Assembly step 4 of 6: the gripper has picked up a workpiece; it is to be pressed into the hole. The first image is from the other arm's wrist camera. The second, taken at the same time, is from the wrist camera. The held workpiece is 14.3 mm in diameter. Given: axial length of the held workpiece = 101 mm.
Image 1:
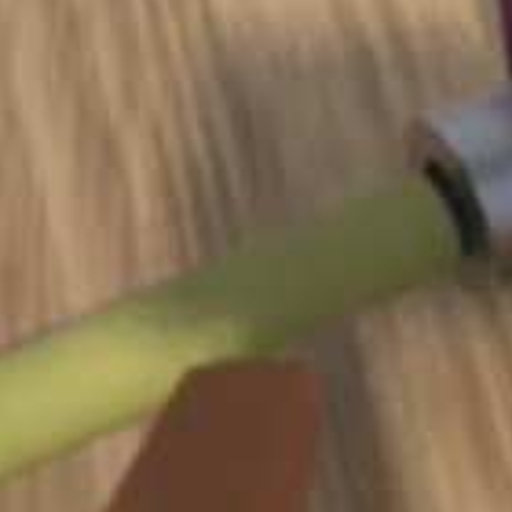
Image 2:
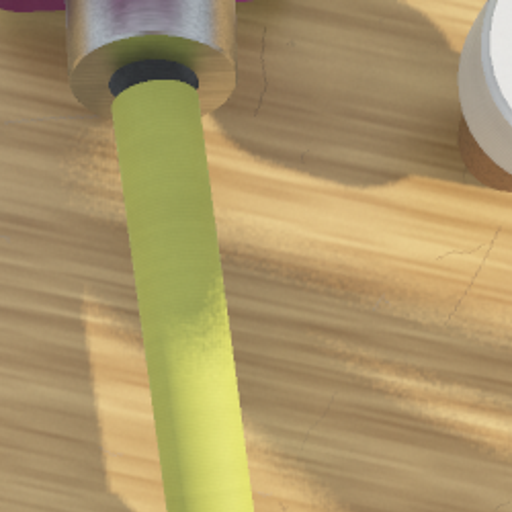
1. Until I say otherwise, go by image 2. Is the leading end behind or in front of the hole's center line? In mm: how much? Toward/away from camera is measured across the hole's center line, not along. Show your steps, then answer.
Image 2: leading end at [155, 104], hole at [153, 85]
Image 1: leading end at [433, 222], hole at [448, 209]
Let g be the gap along the axis, d the offset away from image 2's camera, and s the offset to the right in image 2
s ≈ 0.1 mm
In image 2 it looks 2.7 mm out along the axis: 0.88 g + 0.48 d = 2.7
In image 1 it looks 0.9 mm across the axis (down is positive): 0.79 d + 0.61 s = 0.9
Solving: g = 2.5 mm, d = 1.1 mm
Answer: Behind, 1.1 mm

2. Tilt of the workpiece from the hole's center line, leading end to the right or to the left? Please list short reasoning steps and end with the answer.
Leading end at [155, 104]
50 mm back along its center line: [196, 410]
If it were straight, that would be at [167, 412]
The difference has a component of 29.2 px to the right
At about 6.09 px/mm, that's 29.2 / 6.09 = 4.8 mm
Its rear end leans asin(4.8 / 50) = 6° that way, so its leading end points to the left
Answer: Left

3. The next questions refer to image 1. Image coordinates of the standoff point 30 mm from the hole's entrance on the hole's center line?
[233, 289]

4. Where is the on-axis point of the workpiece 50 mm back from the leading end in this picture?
[72, 385]

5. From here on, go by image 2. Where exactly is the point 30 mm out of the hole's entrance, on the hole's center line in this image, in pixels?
[161, 273]

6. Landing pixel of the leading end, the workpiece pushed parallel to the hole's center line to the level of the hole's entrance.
[154, 89]

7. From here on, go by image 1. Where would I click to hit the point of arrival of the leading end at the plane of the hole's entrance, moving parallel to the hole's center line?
[449, 215]

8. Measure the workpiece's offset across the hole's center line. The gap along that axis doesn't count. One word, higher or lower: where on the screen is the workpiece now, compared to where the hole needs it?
lower

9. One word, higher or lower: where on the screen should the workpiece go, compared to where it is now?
higher
